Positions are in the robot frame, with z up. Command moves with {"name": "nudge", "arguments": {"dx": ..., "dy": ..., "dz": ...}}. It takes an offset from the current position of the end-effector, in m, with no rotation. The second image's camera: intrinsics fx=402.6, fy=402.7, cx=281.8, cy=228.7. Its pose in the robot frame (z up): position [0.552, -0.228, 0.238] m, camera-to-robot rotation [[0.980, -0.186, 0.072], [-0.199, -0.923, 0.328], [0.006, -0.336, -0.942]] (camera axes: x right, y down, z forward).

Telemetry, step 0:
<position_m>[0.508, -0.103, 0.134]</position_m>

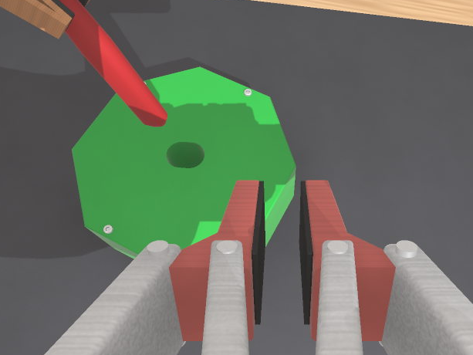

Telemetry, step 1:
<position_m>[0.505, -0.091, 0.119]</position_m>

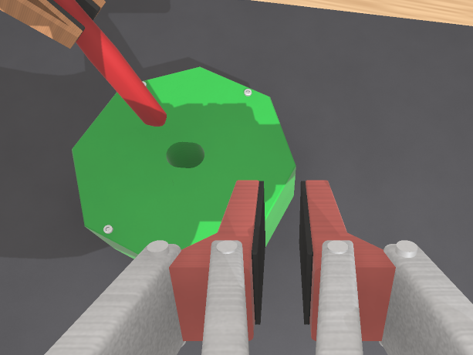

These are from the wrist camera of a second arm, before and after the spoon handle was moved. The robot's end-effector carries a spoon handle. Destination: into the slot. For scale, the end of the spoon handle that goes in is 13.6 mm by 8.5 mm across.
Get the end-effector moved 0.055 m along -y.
{"name": "nudge", "arguments": {"dx": 0.000, "dy": -0.055, "dz": 0.000}}
